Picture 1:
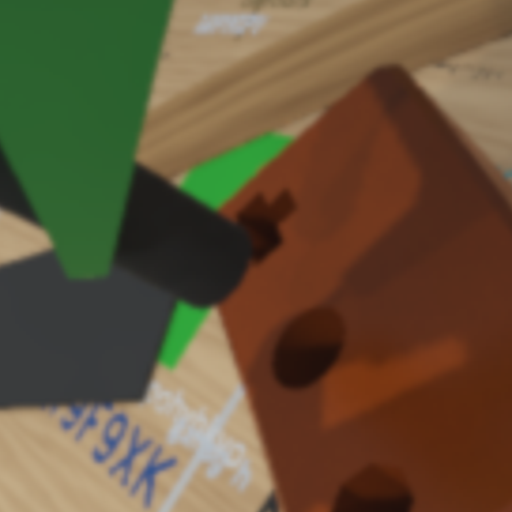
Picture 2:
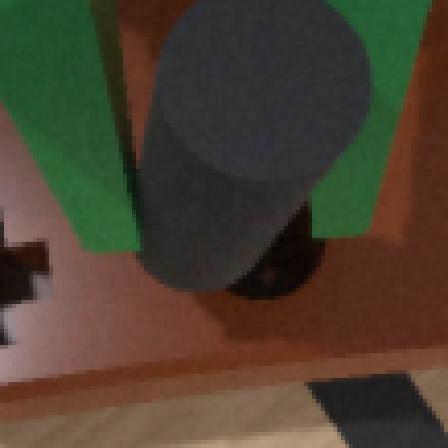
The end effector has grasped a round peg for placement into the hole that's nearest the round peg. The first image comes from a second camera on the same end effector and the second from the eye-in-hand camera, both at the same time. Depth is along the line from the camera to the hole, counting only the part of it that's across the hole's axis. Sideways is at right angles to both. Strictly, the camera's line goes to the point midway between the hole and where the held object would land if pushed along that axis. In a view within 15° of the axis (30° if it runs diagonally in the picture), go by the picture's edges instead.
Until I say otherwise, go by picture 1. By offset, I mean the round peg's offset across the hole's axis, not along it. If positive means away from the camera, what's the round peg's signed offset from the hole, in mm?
+5.8 mm

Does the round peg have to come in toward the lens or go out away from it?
in

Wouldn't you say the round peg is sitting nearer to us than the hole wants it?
No

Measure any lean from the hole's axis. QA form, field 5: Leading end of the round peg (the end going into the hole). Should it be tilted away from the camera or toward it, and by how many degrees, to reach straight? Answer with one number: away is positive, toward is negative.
-6°

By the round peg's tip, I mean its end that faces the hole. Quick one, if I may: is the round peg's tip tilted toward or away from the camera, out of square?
Away

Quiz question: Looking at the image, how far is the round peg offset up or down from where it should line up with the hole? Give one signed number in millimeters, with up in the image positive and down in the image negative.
+1.9 mm

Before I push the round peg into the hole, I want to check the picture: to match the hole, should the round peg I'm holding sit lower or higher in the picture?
lower
